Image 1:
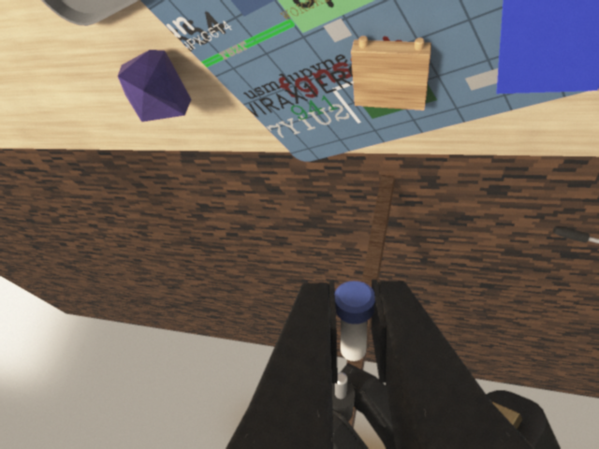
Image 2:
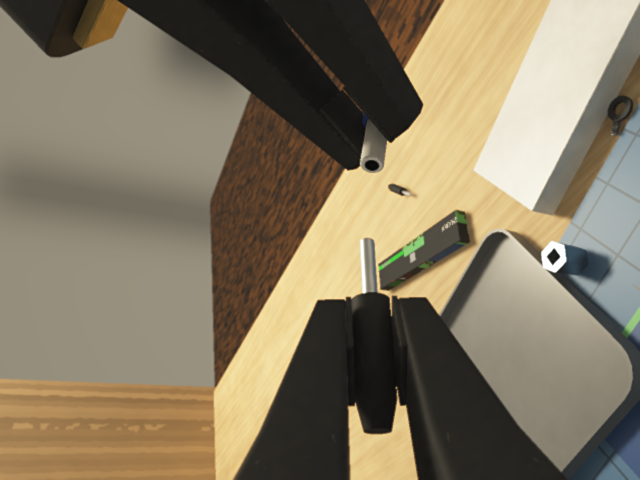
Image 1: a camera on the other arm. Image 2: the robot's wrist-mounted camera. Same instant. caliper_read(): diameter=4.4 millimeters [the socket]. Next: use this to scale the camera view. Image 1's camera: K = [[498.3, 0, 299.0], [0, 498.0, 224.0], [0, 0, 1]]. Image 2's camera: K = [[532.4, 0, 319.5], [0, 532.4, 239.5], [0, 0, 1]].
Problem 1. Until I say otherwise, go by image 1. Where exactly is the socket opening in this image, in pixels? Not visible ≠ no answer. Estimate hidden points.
(353, 350)
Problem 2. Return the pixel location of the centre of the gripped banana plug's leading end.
(341, 377)
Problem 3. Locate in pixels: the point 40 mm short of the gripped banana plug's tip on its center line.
(340, 409)
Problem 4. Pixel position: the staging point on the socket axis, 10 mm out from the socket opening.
(352, 368)
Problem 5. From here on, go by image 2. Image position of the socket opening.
(371, 165)
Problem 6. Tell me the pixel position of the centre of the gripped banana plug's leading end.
(367, 240)
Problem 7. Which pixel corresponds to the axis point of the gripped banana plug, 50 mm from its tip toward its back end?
(377, 430)
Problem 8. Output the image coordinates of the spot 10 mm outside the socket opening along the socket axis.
(368, 189)
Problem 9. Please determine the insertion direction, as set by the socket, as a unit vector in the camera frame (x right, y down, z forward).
[0.16, -0.77, 0.62]
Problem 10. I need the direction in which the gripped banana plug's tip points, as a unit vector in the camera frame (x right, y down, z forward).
[0.00, -0.86, 0.52]
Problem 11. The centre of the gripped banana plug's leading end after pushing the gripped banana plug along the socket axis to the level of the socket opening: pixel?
(375, 179)
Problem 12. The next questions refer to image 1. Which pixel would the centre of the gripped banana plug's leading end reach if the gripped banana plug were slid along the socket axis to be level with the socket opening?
(340, 336)
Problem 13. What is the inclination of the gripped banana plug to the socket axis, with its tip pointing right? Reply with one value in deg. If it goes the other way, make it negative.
0.7
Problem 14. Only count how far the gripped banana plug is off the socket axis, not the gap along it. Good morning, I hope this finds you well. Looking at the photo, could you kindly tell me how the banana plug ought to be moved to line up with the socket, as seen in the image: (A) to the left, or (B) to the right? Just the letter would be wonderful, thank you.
B
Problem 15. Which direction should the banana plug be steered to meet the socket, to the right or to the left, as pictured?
It should be steered to the right.
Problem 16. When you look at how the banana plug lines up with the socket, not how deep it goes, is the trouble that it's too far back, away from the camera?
Yes
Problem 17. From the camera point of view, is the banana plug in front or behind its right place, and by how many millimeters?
Behind, 4 mm
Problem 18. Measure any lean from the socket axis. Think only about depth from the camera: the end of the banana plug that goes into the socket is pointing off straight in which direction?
Toward the camera
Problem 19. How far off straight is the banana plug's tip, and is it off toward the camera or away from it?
11.9°, toward the camera
